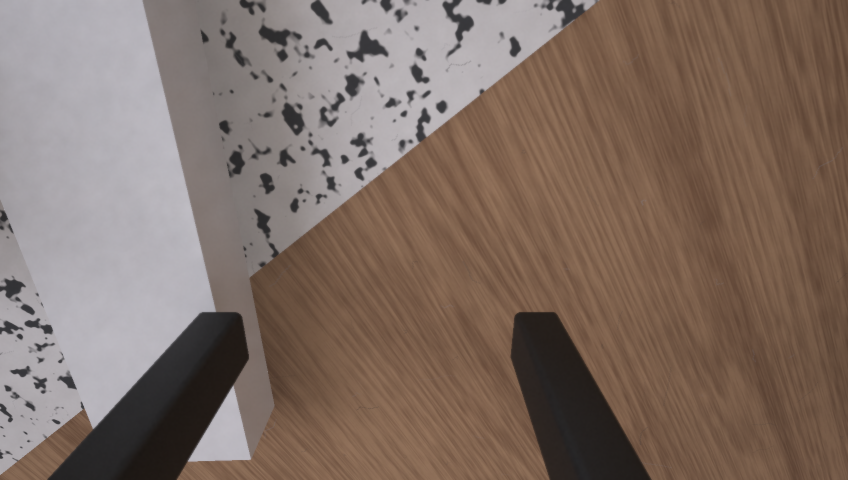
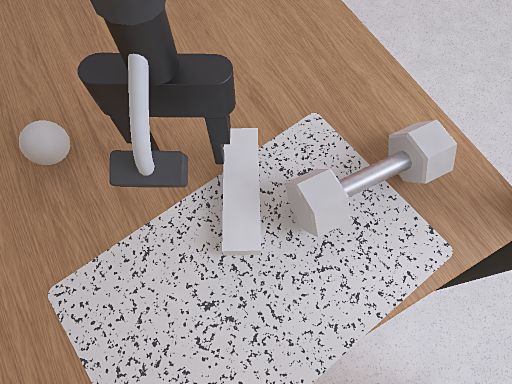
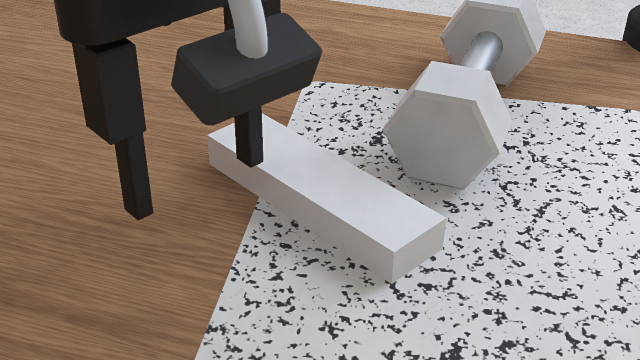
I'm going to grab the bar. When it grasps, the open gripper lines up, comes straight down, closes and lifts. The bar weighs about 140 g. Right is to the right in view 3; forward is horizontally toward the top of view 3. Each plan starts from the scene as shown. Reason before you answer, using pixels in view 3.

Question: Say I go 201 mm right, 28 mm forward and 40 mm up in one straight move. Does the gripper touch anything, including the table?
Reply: Path of the gripper's tip: (197, 186) to (543, 104)
Height above the table: 27 mm to 67 mm
After 99 mm, a finger hits the dumbbell at (407, 114).
Answer: Yes

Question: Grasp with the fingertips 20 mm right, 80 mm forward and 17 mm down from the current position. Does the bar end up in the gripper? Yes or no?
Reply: Open fingertips: (202, 156) and (281, 121)
Their height above the table: 10 mm
Way in: clear.
The fingers overlap it by 13 mm from their tips.
Width at the pads: 43 mm
Once gripped, the pads press on it head-on.
Weight: about 140 g
Center of mass: (318, 188), 78 mm horizontally from the middle of where it's gripped
The pads can hold that.
Answer: Yes

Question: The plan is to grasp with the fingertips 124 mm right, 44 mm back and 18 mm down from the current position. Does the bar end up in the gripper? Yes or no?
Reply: Open fingertips: (373, 288) and (455, 235)
Their height above the table: 9 mm
Way in: clear.
The fingers overlap it by 13 mm from their tips.
Width at the pads: 43 mm
Once gripped, the pads press on it head-on.
Weight: about 140 g
Center of mass: (318, 188), 80 mm horizontally from the middle of where it's gripped
The pads can hold that.
Answer: Yes

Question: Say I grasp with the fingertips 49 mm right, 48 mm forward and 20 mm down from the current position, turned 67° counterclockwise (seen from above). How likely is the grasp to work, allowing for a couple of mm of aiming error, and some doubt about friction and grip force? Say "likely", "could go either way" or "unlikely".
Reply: Open fingertips: (269, 142) and (301, 198)
Their height above the table: 7 mm
Way in: a finger hits the bar at (265, 116).
Answer: unlikely
